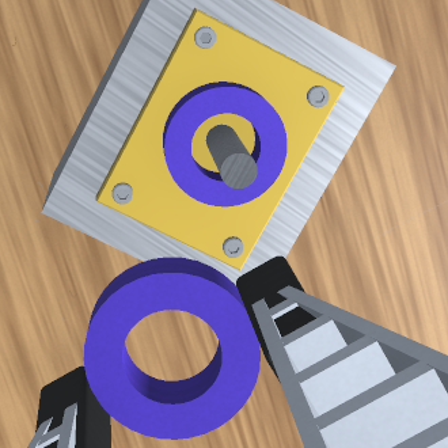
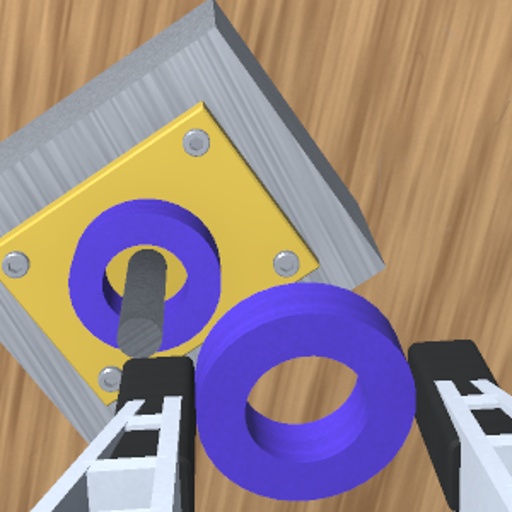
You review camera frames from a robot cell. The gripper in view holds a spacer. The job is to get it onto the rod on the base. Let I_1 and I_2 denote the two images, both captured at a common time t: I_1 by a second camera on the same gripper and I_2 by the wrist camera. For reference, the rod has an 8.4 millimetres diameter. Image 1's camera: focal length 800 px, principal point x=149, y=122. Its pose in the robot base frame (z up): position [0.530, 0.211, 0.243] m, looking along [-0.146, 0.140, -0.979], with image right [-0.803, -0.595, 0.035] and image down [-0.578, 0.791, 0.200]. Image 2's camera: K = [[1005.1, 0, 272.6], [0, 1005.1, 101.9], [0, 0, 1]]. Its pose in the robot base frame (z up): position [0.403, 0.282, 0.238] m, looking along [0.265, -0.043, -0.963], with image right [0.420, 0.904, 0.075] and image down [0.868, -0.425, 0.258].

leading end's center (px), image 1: x=171, y=336
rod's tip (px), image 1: x=239, y=171
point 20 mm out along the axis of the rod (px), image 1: x=253, y=196
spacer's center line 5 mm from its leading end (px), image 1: x=171, y=348
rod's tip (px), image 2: x=139, y=338
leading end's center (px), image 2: x=299, y=374
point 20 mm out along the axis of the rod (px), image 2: x=133, y=396
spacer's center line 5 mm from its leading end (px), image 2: x=303, y=393
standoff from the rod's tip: 35.2 mm
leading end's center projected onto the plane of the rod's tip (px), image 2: x=280, y=275
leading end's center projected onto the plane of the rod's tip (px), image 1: x=162, y=266
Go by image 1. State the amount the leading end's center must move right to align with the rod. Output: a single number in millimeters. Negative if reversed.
23.3
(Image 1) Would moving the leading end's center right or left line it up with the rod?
right
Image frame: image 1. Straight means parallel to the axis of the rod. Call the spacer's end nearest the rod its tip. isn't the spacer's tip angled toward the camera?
no
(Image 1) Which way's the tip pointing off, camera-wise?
Away from the camera.
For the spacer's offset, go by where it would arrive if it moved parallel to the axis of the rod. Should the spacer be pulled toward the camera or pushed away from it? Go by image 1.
pulled
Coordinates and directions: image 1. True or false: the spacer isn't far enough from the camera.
False
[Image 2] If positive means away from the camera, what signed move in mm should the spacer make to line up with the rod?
+11.4 mm
